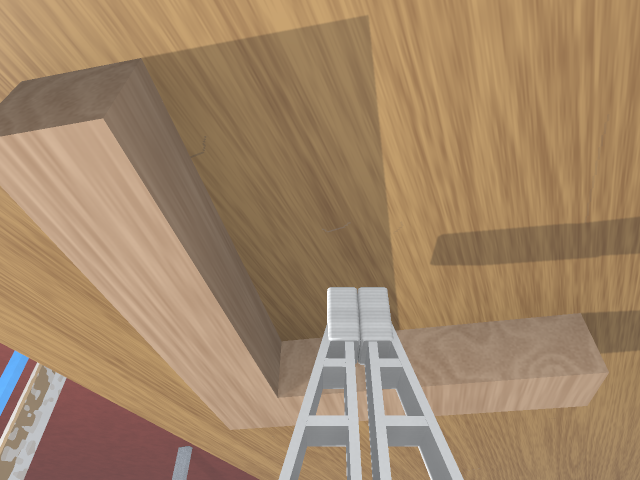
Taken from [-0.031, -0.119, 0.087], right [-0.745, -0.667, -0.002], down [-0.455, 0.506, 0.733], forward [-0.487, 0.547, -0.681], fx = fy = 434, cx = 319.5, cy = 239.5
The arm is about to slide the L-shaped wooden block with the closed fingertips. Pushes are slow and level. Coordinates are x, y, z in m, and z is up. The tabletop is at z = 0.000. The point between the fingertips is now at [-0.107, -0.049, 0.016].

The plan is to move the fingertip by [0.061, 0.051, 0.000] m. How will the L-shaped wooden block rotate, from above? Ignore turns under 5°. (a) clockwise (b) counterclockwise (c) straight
b

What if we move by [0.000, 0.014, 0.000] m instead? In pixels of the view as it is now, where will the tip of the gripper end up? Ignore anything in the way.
[322, 320]

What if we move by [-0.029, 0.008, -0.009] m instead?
[398, 321]

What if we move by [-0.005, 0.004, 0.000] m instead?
[359, 313]

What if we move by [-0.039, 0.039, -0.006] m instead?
[354, 369]
